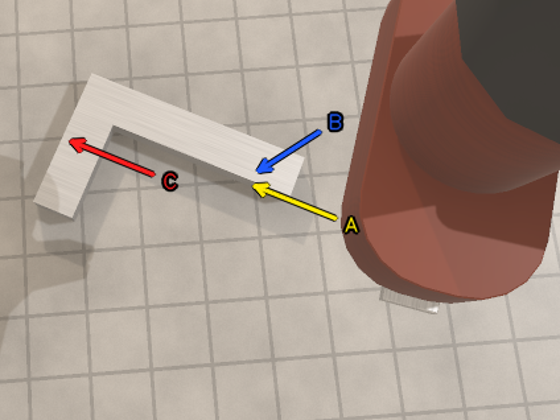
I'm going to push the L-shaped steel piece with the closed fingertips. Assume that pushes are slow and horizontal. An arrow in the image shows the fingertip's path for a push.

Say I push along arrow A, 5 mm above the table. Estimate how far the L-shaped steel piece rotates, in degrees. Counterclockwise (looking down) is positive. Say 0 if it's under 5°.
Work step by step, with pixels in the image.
The push goes from (335, 218) to (255, 186).
In the image, it goes mostly left.
The center of mass is at (154, 145).
The push's line passes through the center of mass.
Pushing left, through the center of mass, slides it with almost no turn.
Answer: 0
